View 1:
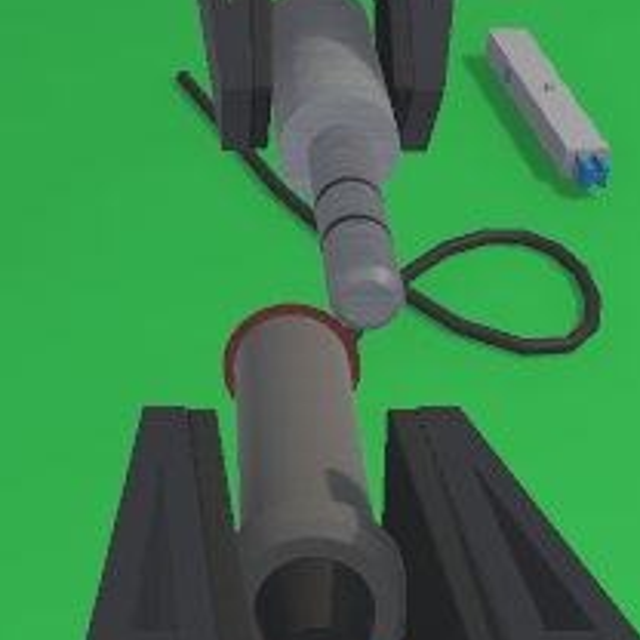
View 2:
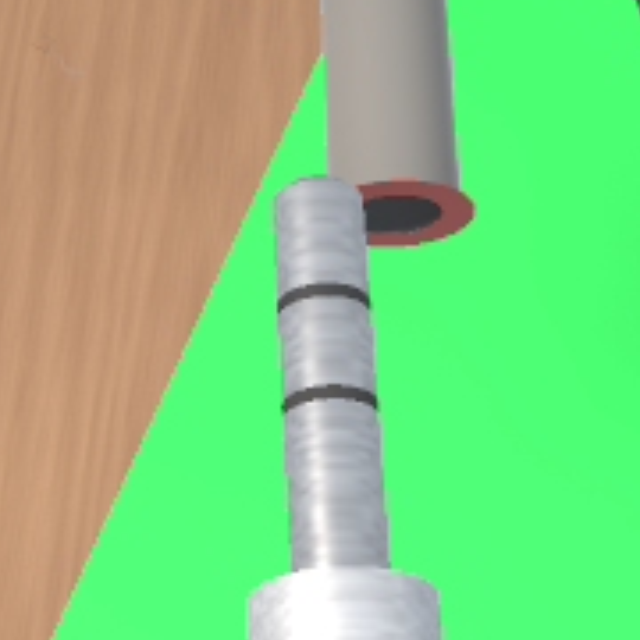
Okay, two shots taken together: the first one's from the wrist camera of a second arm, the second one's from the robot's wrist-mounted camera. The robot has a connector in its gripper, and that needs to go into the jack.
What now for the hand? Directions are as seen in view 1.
Tilt the connector's rear end 5° further from the camera, pivoting on its tip. Shift the connector 7 mm to the left and 5 mm further from the camera. Then guide it straight in.
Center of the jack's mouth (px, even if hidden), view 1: (291, 367)
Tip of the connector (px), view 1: (367, 303)
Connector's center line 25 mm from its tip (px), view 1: (343, 172)
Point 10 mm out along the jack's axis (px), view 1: (286, 316)
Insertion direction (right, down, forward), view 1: [-0.07, 0.24, -0.97]
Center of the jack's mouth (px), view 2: (394, 214)
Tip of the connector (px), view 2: (316, 190)
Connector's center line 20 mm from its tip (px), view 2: (332, 454)
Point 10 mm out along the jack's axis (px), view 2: (401, 342)
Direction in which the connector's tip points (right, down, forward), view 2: [0.01, -0.86, 0.51]
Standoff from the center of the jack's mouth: 1 mm
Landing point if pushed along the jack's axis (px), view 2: (315, 180)
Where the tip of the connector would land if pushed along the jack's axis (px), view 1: (368, 307)
